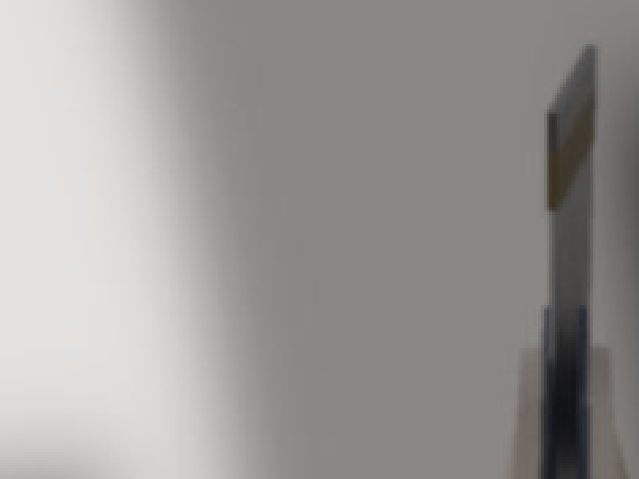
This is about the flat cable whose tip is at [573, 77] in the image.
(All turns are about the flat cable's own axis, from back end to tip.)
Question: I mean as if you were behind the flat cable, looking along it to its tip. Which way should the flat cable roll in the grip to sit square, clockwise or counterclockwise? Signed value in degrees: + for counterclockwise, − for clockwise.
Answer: -14
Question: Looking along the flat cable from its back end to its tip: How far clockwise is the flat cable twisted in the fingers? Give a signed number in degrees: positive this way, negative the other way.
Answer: -14
